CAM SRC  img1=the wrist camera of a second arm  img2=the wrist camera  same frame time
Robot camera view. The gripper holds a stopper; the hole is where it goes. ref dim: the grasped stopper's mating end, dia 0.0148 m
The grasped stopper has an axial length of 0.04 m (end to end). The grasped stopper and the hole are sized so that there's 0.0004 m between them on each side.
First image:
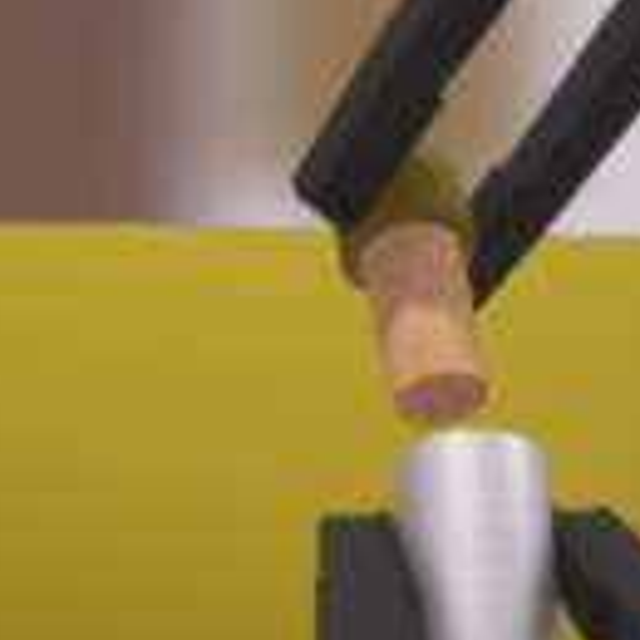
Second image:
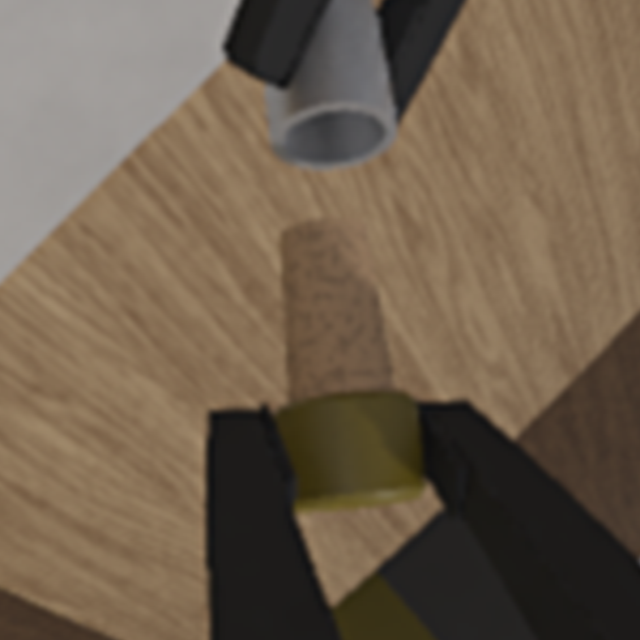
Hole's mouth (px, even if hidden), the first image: (470, 467)
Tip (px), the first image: (441, 399)
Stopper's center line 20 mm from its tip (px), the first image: (416, 285)
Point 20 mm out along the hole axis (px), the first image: (461, 334)
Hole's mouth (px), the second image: (334, 138)
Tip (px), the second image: (322, 232)
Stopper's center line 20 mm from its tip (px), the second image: (338, 366)
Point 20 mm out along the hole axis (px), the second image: (351, 260)
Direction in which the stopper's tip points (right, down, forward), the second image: [-0.06, -0.94, 0.34]
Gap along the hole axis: 12.9 mm
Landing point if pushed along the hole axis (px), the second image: (313, 156)
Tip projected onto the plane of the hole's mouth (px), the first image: (446, 485)
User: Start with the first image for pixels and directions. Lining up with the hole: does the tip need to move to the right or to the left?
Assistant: Right
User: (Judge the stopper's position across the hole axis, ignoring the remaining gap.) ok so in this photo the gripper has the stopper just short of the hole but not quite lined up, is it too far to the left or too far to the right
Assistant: too far to the left
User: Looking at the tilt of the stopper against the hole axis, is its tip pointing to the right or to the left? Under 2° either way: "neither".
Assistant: Right
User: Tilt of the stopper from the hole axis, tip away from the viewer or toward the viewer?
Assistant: Toward
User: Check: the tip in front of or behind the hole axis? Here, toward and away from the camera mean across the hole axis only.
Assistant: Behind
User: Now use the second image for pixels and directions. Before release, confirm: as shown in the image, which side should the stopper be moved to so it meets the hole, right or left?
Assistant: Right
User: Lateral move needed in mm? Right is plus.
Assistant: 3.5 mm
